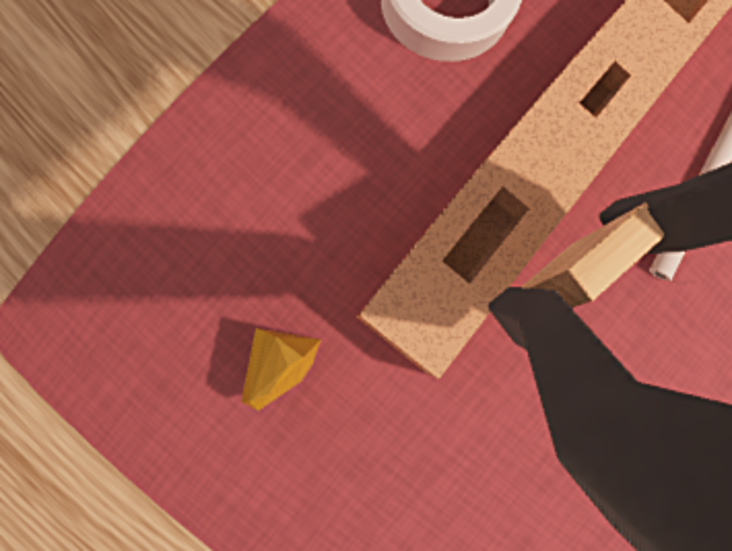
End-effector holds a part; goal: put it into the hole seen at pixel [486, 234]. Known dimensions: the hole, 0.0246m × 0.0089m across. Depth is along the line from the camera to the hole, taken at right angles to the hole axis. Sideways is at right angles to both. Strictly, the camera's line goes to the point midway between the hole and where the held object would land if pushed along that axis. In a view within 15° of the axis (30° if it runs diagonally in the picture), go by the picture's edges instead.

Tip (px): [549, 283]
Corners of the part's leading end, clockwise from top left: [504, 300], [572, 243], [591, 268], [524, 325]
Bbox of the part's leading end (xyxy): [504, 243, 591, 325]
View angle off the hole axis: 14 degrees
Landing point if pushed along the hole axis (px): [541, 285]
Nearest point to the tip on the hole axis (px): [492, 230]

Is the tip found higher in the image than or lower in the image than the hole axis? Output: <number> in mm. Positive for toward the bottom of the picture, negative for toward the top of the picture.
16.9

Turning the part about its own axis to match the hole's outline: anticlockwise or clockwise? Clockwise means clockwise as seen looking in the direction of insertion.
Anticlockwise

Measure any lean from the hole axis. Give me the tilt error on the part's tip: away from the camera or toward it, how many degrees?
Toward the camera, 7°

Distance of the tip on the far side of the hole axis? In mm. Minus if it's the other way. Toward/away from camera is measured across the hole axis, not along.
8.4
